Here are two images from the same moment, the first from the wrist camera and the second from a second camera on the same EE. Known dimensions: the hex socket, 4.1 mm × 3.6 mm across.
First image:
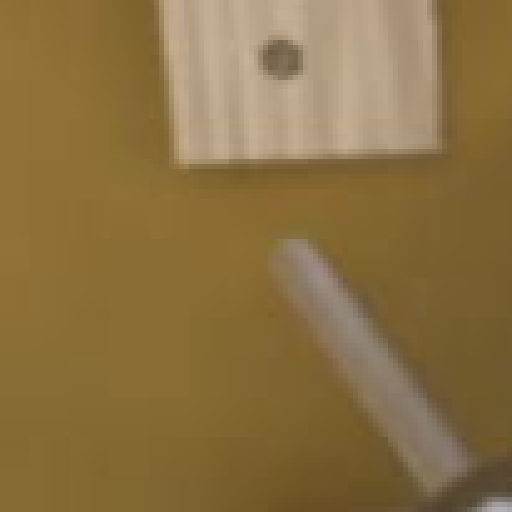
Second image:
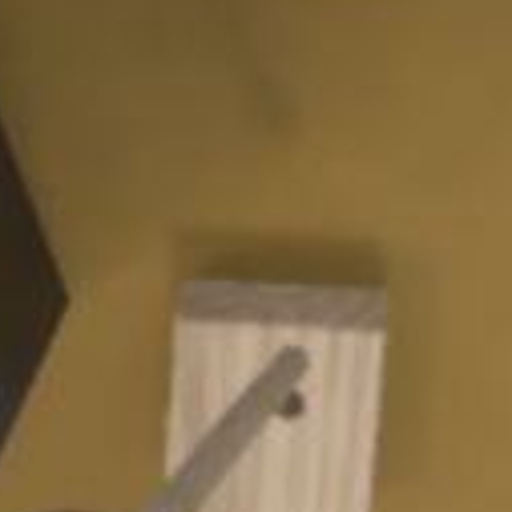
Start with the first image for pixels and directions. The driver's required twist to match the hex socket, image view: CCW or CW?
CW
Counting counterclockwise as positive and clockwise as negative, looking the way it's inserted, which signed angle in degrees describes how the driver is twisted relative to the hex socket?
21.0°
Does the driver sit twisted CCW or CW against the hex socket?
It sits twisted 21.0° CCW.
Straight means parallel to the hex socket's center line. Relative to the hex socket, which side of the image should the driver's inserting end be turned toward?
Right
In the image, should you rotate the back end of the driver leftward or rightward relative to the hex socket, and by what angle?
Leftward, 11.2°
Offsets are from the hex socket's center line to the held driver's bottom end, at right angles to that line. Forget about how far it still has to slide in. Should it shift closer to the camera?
Yes
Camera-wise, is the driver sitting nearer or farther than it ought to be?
farther
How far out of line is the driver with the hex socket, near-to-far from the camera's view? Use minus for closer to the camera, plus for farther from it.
+11.7 mm
